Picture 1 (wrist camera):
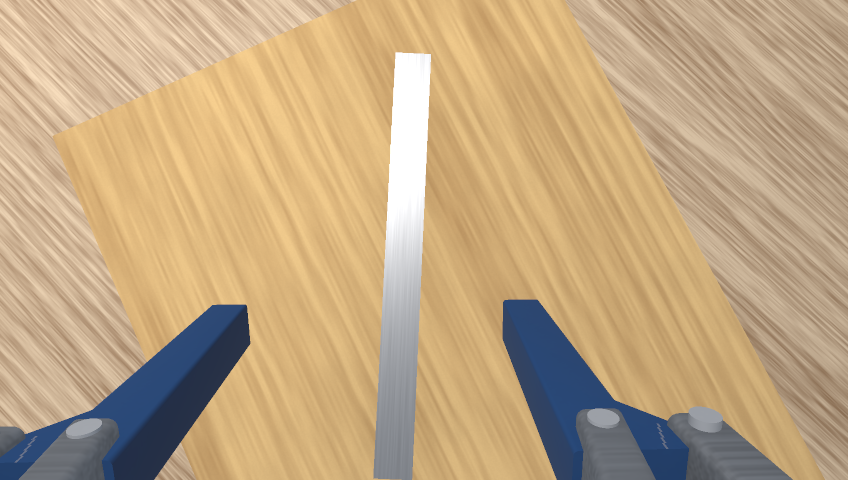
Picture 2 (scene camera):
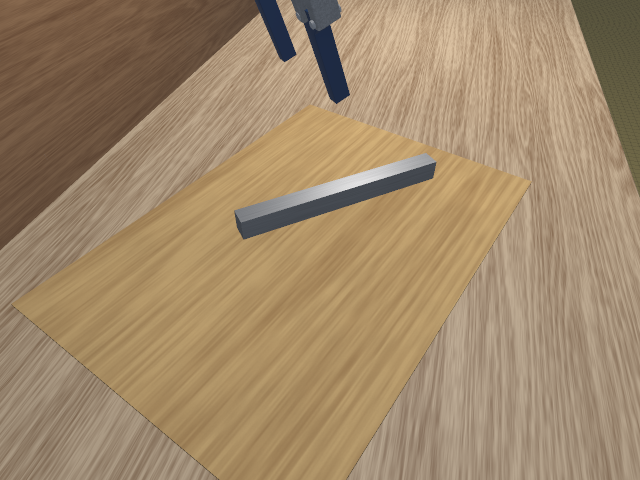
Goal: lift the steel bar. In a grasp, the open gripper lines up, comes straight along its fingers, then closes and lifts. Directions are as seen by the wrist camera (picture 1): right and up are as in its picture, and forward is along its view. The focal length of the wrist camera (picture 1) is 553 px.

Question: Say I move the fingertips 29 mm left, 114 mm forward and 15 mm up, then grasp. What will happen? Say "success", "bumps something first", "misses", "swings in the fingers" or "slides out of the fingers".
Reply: bumps something first

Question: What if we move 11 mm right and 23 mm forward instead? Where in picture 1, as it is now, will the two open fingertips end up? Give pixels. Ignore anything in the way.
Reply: [309, 313] and [527, 309]
